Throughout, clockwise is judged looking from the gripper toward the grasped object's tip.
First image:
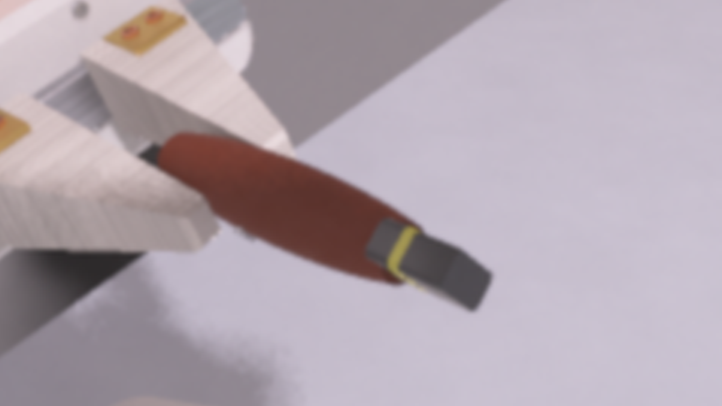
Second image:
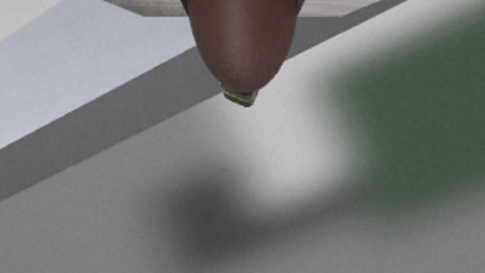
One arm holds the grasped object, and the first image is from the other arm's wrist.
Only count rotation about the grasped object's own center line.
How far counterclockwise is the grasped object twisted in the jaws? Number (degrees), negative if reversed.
-24
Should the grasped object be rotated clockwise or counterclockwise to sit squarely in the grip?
counterclockwise
